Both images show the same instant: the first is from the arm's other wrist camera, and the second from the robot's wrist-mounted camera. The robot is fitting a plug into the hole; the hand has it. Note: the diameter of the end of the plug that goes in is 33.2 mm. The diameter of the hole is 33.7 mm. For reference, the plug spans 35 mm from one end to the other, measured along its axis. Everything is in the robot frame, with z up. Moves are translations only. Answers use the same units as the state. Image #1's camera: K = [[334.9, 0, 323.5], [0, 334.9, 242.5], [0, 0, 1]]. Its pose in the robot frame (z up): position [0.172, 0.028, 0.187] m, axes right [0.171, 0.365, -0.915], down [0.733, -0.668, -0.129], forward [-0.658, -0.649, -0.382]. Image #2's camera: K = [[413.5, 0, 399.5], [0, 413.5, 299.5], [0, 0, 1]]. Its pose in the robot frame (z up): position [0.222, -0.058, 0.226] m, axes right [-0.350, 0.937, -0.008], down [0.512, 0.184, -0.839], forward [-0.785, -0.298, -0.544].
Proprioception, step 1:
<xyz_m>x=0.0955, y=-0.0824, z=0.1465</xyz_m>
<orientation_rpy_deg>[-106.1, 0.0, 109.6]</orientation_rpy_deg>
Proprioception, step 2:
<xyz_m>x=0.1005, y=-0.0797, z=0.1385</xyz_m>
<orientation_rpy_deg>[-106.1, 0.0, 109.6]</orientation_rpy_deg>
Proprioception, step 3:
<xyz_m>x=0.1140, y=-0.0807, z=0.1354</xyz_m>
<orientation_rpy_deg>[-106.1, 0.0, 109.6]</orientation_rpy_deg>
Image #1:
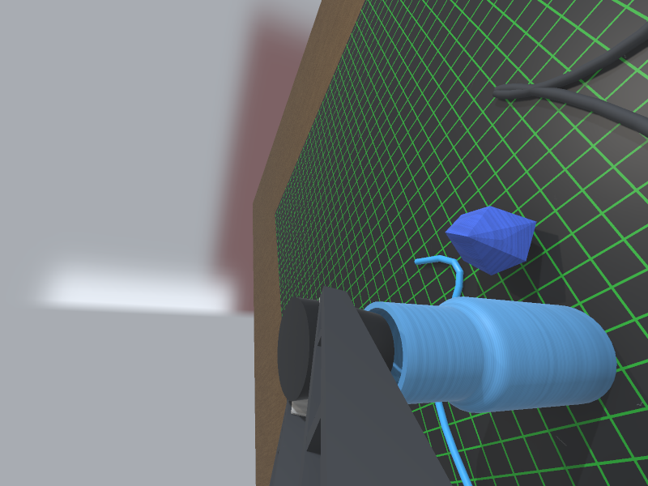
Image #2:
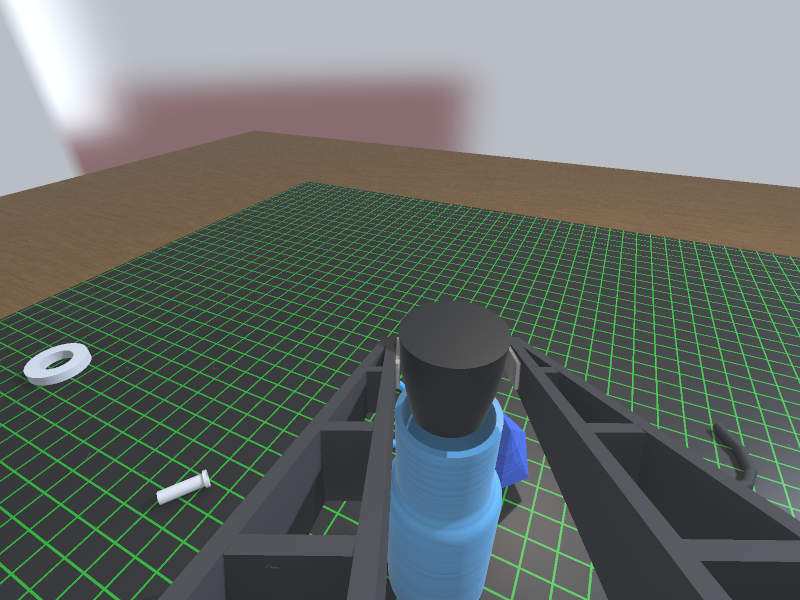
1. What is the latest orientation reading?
[-106.1, 0.0, 109.6]
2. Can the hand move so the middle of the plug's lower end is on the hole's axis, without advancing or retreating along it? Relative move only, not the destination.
x=0.0017, y=0.0006, z=0.0000
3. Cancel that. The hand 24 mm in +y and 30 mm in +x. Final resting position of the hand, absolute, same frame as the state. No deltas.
x=0.1440, y=-0.0567, z=0.1354
